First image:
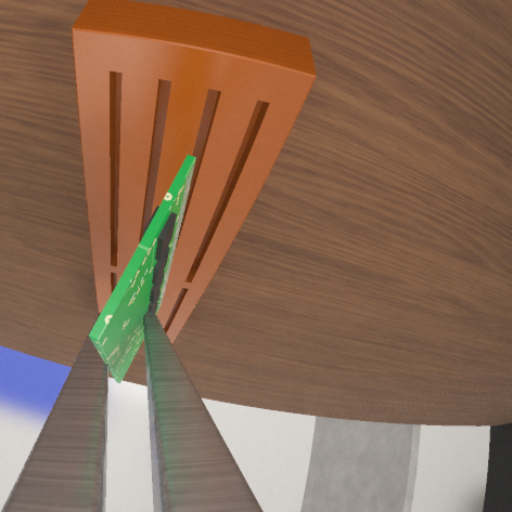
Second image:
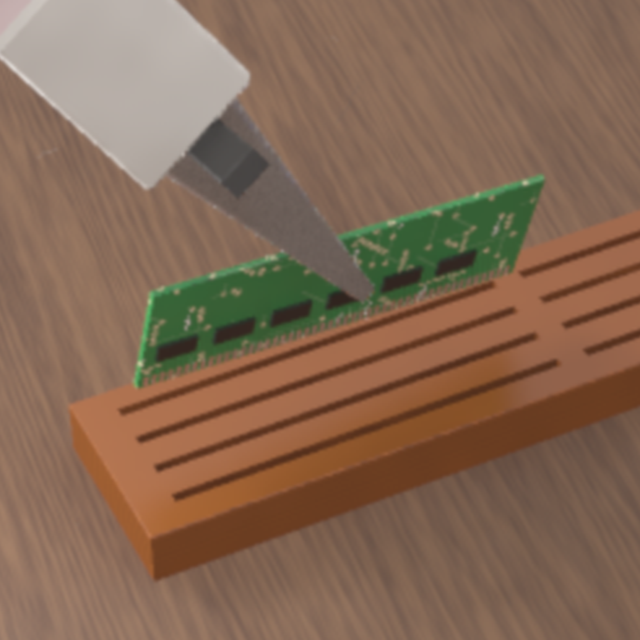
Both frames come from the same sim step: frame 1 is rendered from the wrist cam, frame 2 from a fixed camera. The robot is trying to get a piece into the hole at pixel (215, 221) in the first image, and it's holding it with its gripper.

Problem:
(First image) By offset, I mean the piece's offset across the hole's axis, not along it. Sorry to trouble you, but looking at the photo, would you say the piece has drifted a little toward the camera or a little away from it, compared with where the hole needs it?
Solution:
toward
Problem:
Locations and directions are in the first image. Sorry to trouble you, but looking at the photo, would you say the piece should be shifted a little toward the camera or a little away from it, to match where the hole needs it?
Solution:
away
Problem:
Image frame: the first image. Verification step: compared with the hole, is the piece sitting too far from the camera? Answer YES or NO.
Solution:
NO
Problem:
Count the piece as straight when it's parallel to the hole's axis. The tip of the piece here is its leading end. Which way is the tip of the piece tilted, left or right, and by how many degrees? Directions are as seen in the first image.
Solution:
Right, 15 degrees
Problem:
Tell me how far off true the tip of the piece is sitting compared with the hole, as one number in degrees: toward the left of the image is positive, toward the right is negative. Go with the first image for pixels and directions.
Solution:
-15°
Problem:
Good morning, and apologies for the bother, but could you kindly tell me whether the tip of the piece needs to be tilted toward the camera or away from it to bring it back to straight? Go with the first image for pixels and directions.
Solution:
Away
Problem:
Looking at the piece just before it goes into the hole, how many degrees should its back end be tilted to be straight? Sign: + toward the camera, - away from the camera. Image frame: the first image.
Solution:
+3°
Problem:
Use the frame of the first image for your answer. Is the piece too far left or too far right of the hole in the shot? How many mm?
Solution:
Left, 11.0 mm
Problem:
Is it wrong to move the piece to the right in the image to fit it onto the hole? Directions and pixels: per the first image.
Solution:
No
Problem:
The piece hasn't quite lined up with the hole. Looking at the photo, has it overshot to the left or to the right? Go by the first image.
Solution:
It has overshot to the left.
